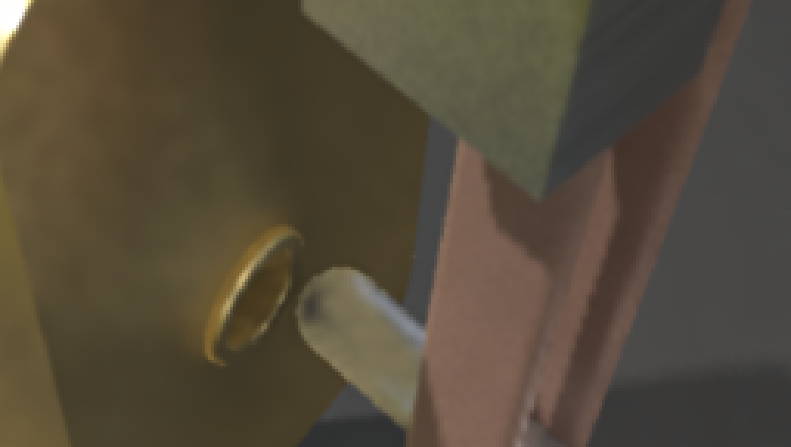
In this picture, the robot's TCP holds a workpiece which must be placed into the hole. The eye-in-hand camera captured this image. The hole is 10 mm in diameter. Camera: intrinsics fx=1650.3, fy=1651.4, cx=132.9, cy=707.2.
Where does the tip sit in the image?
(311, 287)
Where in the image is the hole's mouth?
(261, 301)
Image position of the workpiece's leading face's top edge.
(323, 271)
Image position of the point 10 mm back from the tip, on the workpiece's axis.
(382, 350)
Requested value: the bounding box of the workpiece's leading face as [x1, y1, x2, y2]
[296, 270, 325, 303]
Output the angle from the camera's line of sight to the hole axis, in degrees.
70
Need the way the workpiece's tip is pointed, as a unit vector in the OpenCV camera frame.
[-0.66, -0.69, 0.32]
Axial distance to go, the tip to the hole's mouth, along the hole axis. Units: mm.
1.3 mm
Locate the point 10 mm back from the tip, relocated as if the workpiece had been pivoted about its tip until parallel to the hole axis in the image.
(394, 338)
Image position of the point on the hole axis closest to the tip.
(272, 308)
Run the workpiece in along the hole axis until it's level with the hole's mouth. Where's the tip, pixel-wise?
(300, 280)
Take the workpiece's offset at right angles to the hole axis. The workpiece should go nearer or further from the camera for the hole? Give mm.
Nearer, 6.7 mm.
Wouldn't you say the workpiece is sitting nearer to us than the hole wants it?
No
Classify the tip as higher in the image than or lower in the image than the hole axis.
higher
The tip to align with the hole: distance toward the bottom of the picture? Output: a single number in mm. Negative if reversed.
3.6
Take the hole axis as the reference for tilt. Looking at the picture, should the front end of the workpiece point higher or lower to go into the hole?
lower
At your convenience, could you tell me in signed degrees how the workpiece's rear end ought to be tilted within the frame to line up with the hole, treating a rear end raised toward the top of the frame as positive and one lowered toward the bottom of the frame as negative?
+9°
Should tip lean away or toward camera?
toward
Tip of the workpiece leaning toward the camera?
No
